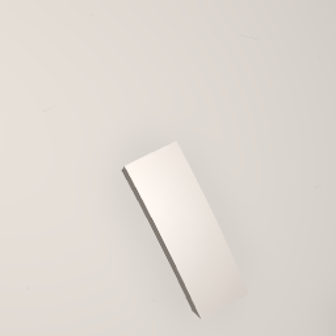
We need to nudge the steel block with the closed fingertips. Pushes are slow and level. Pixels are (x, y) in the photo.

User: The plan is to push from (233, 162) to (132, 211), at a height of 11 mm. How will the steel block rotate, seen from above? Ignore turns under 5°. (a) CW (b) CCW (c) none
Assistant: b
